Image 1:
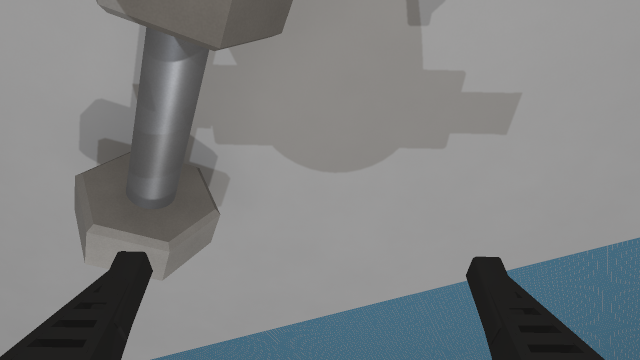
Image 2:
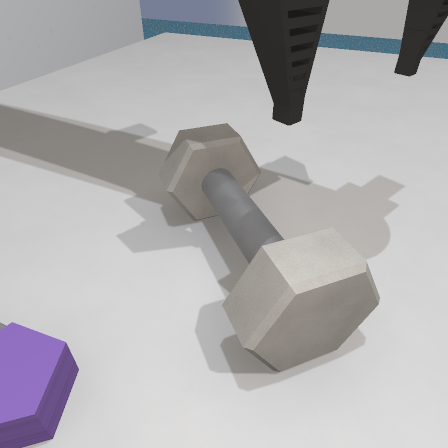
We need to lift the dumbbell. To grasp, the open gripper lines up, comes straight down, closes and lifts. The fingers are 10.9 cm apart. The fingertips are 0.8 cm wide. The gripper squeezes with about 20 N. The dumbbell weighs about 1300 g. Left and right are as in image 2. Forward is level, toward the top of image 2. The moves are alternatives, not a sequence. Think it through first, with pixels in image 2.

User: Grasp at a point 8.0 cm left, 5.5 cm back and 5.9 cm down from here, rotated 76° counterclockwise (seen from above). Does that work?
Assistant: Open fingertips: (176, 186) and (267, 305)
Their height above the table: 4.2 cm
Way in: a finger hits the dumbbell at (283, 269).
Answer: No.

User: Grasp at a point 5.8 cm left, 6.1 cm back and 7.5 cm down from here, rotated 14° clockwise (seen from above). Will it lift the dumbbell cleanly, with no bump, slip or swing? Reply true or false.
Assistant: Open fingertips: (159, 299) and (326, 234)
Their height above the table: 2.6 cm
Way in: clear.
The fingers overlap it by 1.8 cm from their tips.
Width at the pads: 2.5 cm
Once gripped, the pads press on it about 10° from head-on.
Weight: about 1300 g
Center of mass: (246, 223), 2.7 cm horizontally from the middle of where it's gripped
That's more twist than the pads can resist.
Answer: false
